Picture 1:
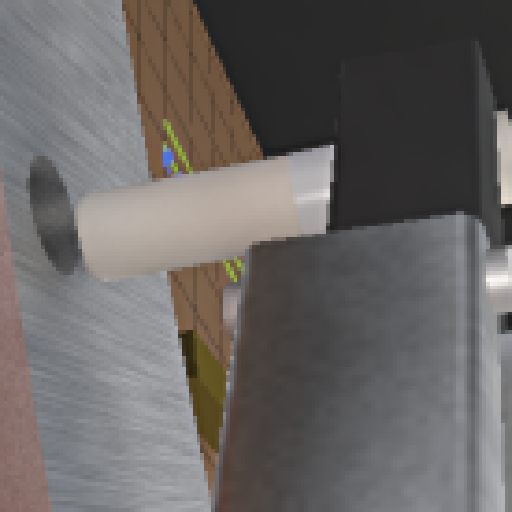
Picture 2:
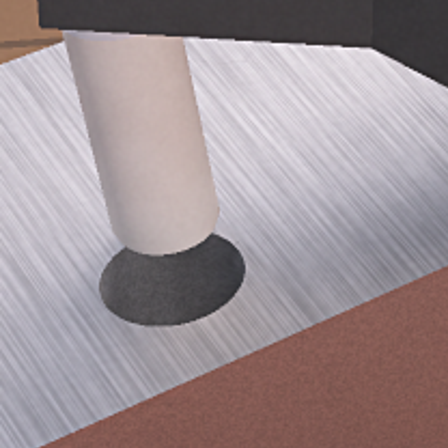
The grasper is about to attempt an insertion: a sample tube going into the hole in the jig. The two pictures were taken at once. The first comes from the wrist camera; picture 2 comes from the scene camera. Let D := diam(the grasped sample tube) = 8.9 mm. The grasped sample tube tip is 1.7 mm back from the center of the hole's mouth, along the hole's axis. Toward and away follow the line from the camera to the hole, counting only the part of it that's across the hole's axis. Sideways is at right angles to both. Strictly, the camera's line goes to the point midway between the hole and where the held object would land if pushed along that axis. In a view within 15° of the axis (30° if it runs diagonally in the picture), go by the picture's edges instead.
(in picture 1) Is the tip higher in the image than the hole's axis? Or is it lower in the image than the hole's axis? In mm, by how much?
3.0 mm lower
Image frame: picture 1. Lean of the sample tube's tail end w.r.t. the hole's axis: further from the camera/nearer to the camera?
Further
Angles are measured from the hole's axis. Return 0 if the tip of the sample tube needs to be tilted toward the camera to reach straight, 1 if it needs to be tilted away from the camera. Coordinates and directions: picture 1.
1
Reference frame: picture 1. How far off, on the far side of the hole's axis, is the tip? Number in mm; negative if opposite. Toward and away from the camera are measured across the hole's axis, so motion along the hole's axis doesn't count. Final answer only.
3.4
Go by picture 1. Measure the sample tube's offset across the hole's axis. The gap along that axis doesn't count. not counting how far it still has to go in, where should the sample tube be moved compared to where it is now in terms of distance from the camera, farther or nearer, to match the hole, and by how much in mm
nearer, 3.4 mm
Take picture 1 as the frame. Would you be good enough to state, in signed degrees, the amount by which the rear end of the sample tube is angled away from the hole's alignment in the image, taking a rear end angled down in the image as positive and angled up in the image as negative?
+4°
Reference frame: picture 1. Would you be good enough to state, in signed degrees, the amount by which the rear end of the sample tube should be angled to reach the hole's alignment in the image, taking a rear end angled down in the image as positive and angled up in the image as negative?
-4°
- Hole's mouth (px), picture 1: (54, 215)
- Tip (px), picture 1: (88, 238)
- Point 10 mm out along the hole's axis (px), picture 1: (150, 191)
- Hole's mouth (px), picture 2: (172, 276)
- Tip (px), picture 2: (167, 226)
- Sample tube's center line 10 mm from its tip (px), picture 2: (144, 128)
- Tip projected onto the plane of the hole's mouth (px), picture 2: (171, 241)
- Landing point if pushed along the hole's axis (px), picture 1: (73, 242)
